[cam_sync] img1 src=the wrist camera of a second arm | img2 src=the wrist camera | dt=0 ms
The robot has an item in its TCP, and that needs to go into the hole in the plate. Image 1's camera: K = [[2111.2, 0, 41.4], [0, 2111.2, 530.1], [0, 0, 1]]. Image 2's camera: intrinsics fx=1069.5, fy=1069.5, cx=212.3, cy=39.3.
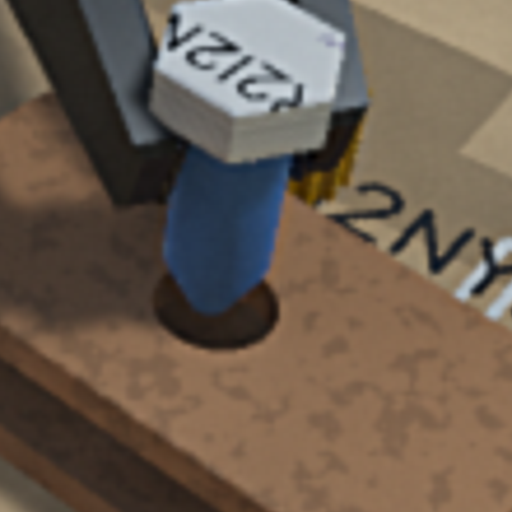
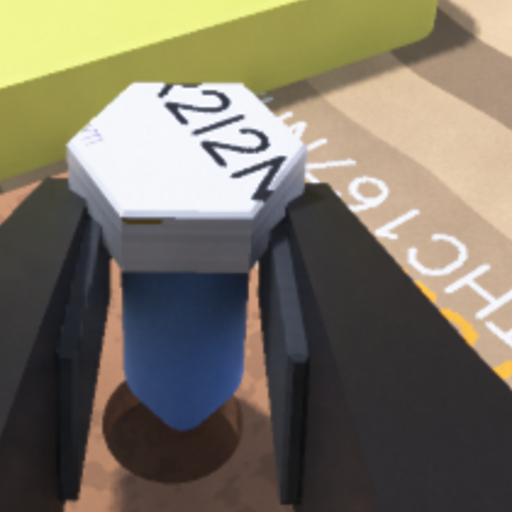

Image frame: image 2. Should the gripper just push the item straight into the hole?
Not yet. Move the item 1.3 mm left. Then push it straight in.
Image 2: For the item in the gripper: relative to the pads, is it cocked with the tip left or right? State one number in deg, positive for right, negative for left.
0.3
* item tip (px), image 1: [209, 300]
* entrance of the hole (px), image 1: [216, 304]
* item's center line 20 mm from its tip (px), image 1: [227, 190]
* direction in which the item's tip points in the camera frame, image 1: [-0.06, 0.62, 0.78]
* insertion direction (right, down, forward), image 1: [-0.05, 0.63, 0.78]
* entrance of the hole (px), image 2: [172, 420]
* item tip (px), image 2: [183, 411]
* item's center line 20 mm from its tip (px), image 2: [184, 298]
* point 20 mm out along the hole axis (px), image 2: [174, 310]
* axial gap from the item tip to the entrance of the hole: 1.5 mm
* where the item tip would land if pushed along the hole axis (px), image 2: [182, 419]
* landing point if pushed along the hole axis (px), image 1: [208, 307]
